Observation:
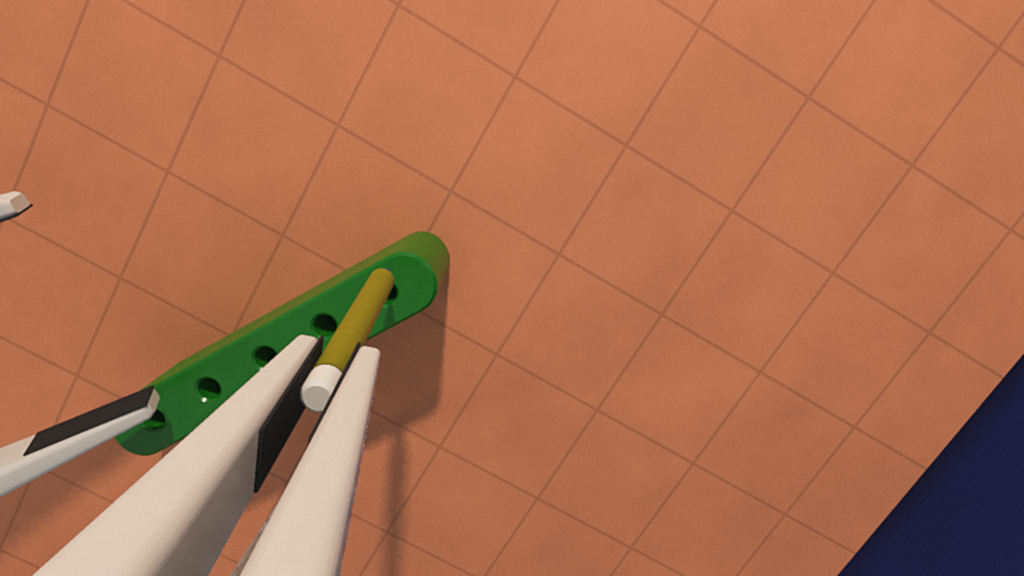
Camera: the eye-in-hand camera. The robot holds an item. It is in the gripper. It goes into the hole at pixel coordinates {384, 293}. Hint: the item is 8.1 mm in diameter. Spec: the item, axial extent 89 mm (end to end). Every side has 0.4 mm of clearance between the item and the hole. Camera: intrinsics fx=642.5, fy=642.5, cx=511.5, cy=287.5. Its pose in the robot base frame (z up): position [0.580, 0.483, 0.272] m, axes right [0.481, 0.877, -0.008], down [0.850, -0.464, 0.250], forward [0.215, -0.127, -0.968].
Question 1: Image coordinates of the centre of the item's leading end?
[388, 269]
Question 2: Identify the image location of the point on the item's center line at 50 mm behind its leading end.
[356, 326]
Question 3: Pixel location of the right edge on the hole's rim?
[397, 293]
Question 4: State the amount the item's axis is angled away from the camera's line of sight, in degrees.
21 degrees
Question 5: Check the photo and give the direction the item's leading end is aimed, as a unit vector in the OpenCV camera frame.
[-0.01, -0.34, 0.94]
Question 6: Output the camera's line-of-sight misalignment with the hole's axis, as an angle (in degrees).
19 degrees
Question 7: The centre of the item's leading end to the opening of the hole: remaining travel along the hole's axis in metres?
0.0100 m
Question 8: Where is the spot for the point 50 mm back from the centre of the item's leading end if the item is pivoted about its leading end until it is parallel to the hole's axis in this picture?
[351, 310]
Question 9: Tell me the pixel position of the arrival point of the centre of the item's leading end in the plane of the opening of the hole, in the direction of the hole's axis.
[393, 263]
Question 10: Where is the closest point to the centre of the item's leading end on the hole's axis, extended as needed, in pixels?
[379, 300]
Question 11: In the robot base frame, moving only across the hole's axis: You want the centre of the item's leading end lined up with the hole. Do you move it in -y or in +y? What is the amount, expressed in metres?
-y, 0.0086 m
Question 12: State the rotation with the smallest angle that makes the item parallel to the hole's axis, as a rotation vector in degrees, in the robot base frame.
[-2, -5, 0]
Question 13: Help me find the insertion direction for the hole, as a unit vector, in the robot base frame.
[0.00, 0.00, -1.00]
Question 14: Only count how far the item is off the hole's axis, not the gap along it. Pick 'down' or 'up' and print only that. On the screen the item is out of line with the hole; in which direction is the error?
up
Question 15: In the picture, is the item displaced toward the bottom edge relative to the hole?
No
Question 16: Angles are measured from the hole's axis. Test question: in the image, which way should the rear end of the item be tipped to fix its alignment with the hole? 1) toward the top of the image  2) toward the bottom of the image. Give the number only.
1
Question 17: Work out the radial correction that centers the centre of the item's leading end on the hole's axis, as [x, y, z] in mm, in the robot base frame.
[8.2, -8.6, 0.0]
